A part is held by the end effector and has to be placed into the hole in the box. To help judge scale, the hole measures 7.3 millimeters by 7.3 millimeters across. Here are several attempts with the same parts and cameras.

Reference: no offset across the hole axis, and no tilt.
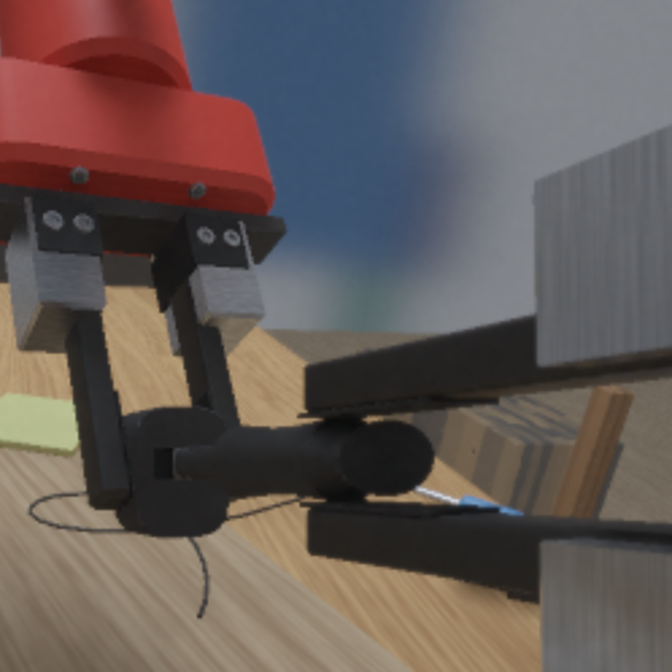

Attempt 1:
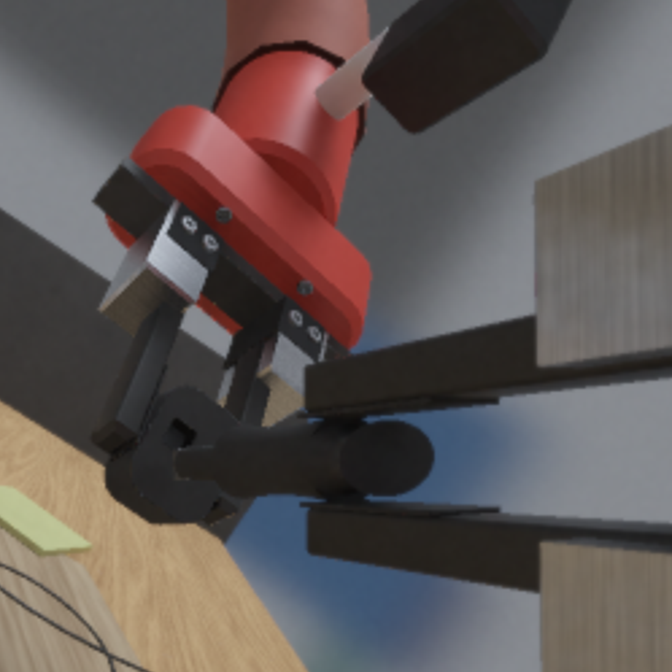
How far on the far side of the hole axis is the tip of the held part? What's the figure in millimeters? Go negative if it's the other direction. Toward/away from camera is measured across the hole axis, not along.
-6.4
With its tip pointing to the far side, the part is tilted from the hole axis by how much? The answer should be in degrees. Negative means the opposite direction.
4
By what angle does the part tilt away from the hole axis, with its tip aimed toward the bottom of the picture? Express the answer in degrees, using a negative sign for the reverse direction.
-4
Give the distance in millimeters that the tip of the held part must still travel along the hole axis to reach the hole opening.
10.3 mm

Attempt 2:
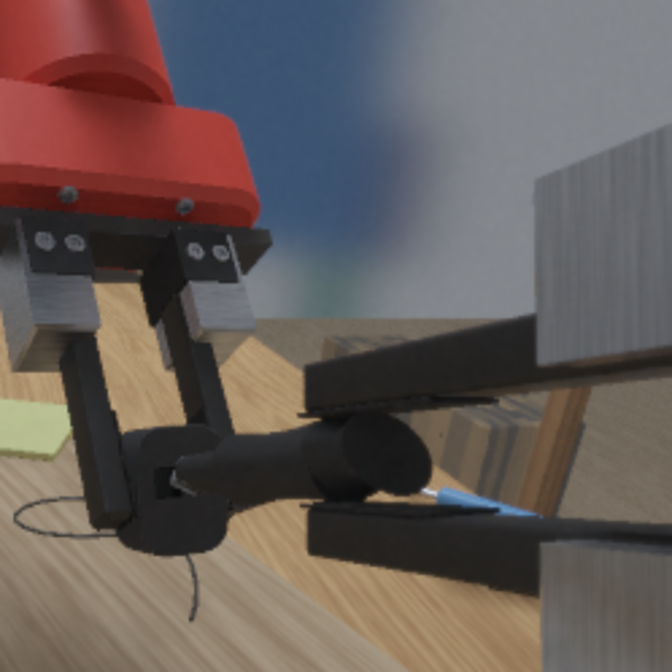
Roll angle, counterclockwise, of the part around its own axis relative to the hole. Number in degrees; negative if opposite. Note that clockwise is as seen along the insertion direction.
-27
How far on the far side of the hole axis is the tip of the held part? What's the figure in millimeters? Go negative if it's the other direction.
-1.0
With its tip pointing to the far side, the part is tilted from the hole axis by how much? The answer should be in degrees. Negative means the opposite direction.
2
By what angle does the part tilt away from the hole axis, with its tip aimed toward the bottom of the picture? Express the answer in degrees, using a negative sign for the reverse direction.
3
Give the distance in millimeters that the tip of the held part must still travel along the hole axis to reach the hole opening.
9.9 mm

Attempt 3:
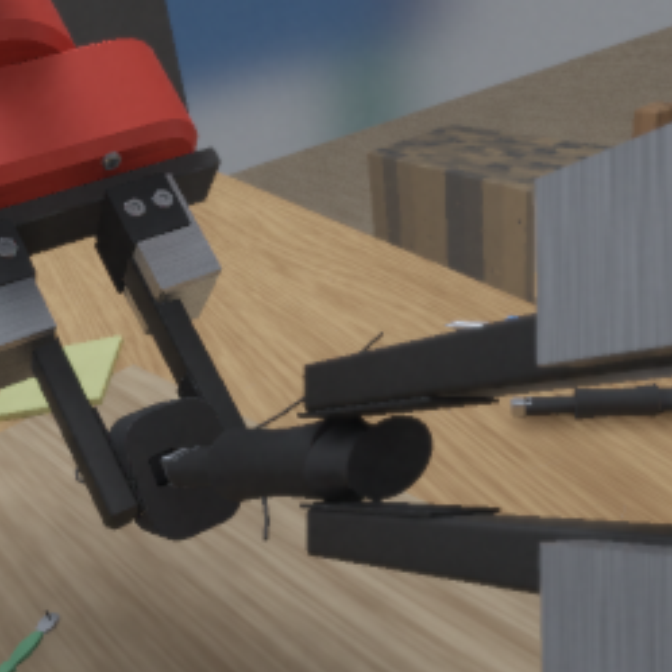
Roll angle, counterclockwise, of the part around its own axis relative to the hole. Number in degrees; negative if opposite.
2
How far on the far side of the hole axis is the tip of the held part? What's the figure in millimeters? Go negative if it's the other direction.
0.0
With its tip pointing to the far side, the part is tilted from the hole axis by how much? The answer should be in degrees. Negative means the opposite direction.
-7
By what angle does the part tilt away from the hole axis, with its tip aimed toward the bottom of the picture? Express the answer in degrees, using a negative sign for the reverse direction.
3
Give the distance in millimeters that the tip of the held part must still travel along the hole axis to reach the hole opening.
5.5 mm

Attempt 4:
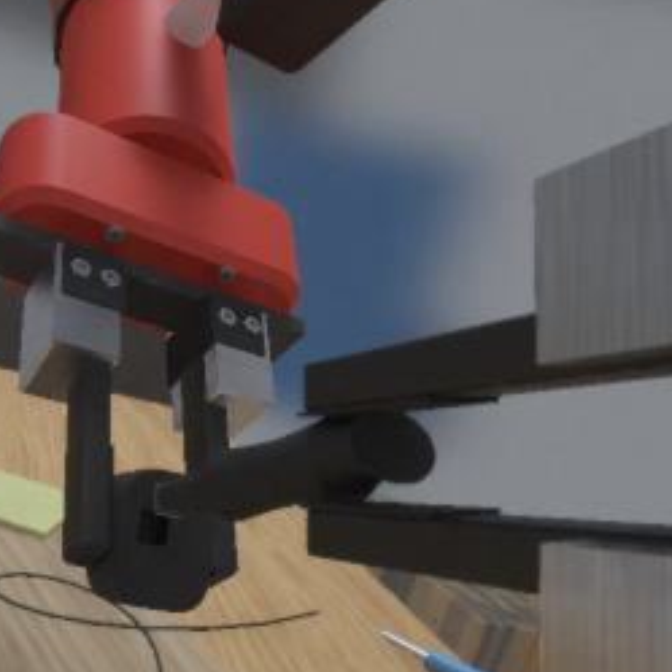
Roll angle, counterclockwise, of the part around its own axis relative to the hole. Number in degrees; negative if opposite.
3
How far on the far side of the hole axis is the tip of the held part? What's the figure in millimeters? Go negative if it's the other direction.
2.3
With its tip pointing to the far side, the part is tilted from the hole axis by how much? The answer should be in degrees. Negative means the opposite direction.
-3
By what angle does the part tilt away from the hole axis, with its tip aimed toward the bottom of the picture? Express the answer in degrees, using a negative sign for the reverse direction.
5
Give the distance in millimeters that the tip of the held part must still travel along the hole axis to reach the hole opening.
1.6 mm

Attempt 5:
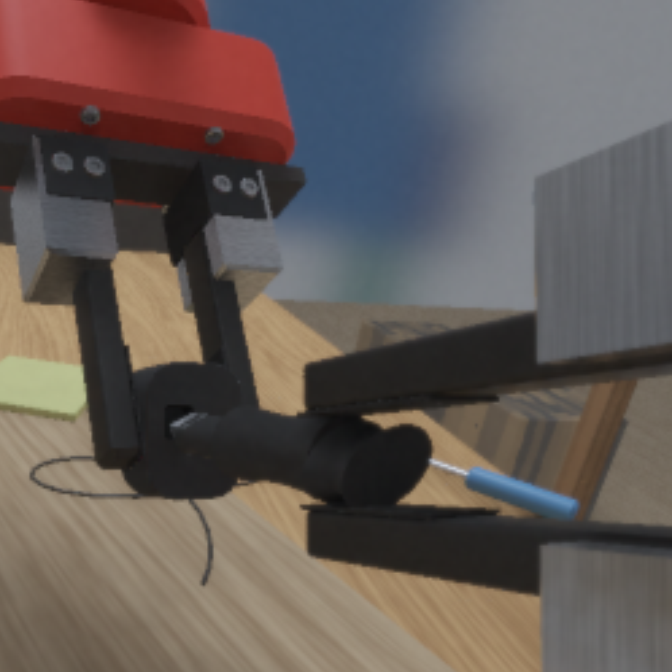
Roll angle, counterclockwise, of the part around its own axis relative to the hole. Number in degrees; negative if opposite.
28
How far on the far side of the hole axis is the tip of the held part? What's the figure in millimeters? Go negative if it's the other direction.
0.6
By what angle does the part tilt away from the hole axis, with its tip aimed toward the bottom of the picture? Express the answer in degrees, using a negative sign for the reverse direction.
-5
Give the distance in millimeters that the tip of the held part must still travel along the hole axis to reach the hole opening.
1.4 mm
